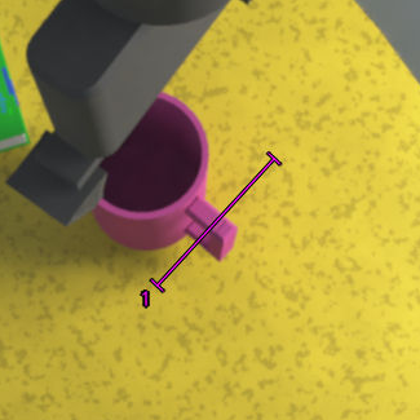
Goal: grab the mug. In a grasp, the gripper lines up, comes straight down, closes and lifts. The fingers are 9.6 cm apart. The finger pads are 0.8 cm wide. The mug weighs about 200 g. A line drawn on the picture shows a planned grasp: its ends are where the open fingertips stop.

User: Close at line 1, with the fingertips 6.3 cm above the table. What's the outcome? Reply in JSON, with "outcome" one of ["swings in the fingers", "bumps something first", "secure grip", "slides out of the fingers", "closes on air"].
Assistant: {"outcome": "secure grip"}
